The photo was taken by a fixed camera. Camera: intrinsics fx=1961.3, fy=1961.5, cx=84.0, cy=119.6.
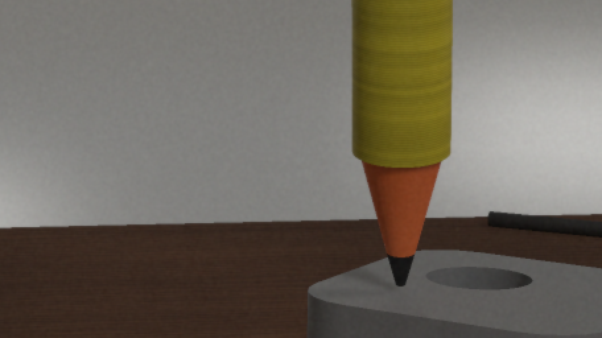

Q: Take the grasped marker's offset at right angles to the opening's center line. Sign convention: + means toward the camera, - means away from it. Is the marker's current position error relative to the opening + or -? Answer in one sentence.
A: The error is +.
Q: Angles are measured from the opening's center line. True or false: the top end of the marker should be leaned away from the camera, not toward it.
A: True
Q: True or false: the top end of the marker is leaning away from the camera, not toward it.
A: False
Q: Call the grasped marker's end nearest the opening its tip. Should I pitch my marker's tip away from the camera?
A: No.
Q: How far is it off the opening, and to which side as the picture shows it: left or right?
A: 13.0 mm to the left
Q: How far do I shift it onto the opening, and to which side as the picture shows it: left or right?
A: 13.0 mm to the right
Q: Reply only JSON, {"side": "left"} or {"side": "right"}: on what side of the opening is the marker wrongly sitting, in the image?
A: {"side": "left"}
